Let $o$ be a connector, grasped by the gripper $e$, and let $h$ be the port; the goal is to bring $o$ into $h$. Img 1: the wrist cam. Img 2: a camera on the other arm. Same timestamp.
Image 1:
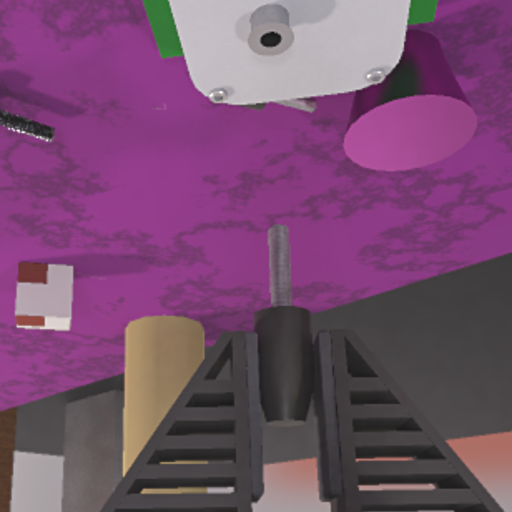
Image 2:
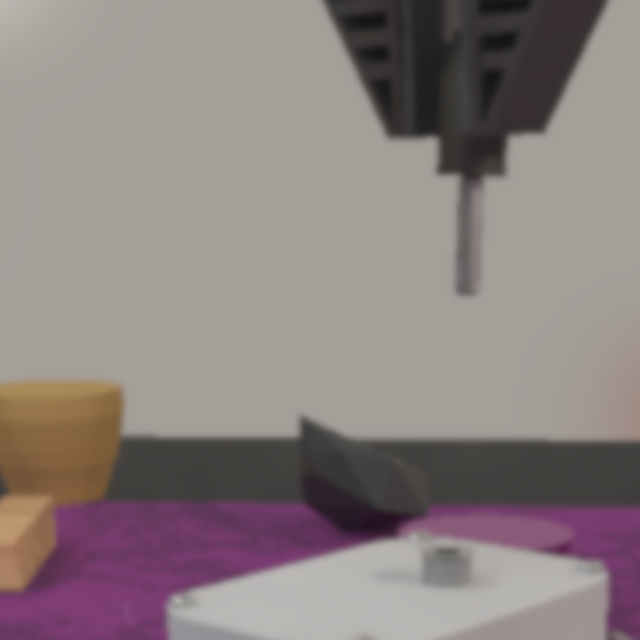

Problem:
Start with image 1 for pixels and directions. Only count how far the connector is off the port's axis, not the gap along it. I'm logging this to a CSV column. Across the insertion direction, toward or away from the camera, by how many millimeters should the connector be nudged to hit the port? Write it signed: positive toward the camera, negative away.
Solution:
3.8
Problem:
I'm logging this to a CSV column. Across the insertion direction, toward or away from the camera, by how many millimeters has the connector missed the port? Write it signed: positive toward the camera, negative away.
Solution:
-3.8
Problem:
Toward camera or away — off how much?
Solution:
3.8 mm away from the camera.
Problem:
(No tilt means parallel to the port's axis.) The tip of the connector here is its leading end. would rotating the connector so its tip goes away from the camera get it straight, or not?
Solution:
yes
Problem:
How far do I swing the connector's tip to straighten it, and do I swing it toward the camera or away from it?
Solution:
2°, away from the camera
